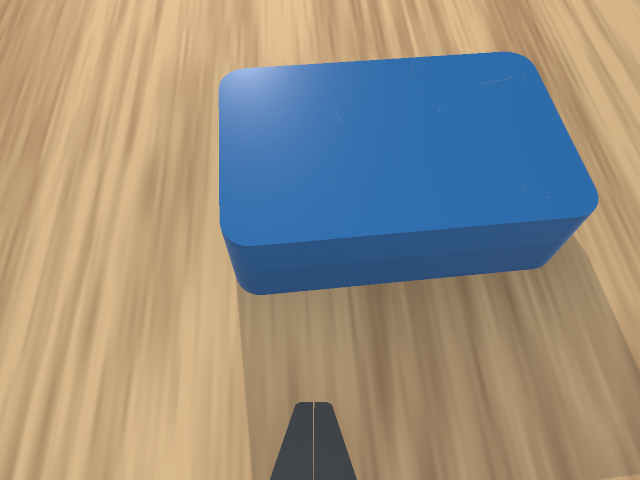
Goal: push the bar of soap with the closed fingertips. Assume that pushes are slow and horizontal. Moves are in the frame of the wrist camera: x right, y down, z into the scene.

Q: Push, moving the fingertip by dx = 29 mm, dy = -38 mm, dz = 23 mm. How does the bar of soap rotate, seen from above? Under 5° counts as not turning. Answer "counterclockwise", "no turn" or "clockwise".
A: counterclockwise
